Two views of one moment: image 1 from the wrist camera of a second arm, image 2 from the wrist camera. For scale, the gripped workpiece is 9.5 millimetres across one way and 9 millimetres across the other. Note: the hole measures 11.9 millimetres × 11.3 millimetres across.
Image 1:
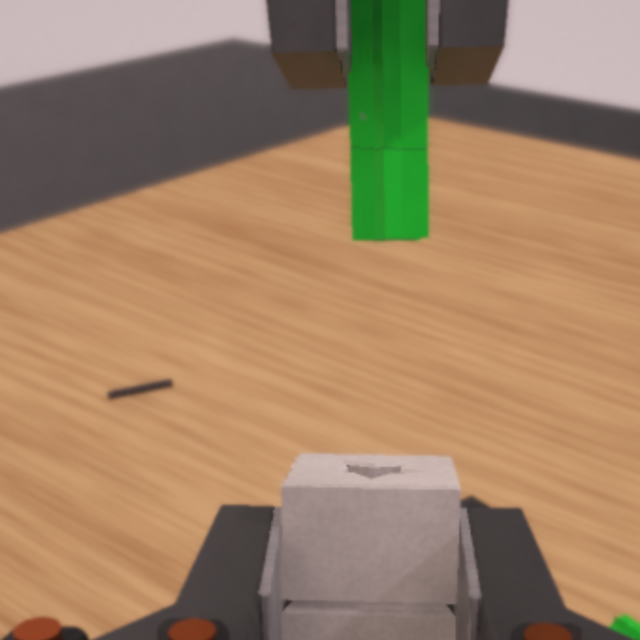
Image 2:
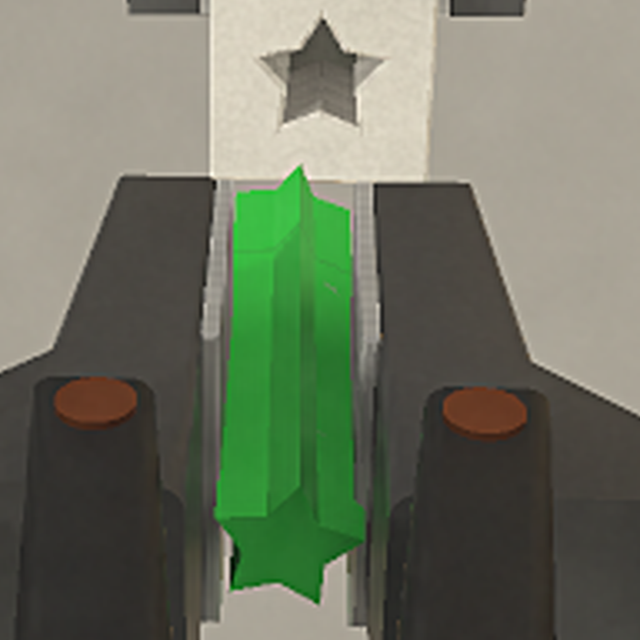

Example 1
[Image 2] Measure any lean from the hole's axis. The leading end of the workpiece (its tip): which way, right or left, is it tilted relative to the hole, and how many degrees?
Left, 2°
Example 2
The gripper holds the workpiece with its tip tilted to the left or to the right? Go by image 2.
The tip is tilted to the left.
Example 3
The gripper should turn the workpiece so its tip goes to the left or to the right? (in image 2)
So the tip goes to the right.
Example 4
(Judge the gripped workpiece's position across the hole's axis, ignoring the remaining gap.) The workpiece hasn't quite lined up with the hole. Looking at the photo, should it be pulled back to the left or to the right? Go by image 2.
It should be pulled back to the right.
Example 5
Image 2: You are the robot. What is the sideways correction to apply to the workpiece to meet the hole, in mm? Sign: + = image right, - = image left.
+2 mm
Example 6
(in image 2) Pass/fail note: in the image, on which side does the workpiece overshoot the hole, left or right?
Left
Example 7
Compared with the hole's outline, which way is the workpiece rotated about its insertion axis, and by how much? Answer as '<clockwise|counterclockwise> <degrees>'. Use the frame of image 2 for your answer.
clockwise 9
